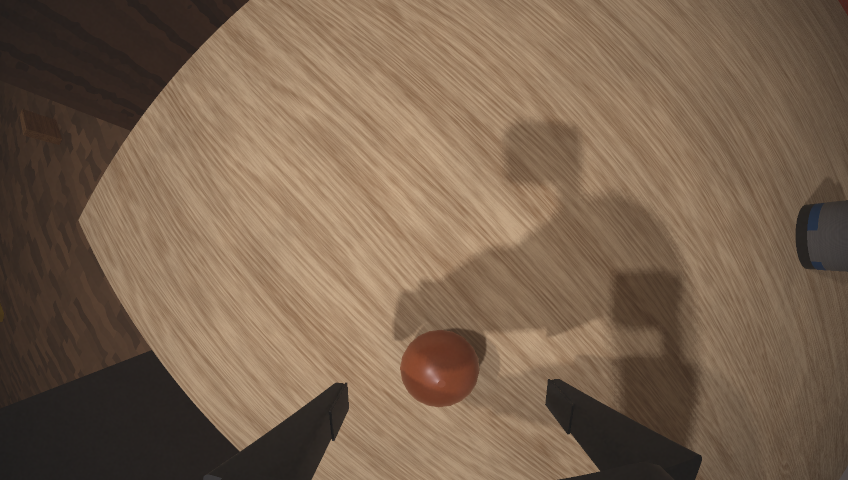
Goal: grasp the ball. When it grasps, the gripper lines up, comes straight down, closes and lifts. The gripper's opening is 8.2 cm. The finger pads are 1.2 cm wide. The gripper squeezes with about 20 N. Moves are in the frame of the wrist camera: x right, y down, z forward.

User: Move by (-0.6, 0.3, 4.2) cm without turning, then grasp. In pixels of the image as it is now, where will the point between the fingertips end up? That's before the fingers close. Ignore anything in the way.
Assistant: (432, 367)

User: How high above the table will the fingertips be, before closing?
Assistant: 2.2 cm

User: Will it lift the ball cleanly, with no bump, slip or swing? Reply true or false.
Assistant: true

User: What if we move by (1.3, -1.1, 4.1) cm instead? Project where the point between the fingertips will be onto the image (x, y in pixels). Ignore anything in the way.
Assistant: (469, 342)

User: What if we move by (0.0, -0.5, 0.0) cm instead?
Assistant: (449, 386)

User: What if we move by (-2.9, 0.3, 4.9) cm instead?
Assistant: (388, 364)

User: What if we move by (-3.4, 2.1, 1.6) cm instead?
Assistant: (372, 422)

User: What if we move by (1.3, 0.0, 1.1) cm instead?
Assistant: (476, 386)

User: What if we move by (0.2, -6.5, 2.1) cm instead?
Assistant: (452, 235)

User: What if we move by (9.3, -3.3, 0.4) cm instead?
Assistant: (649, 306)

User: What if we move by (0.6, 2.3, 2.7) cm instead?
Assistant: (456, 414)
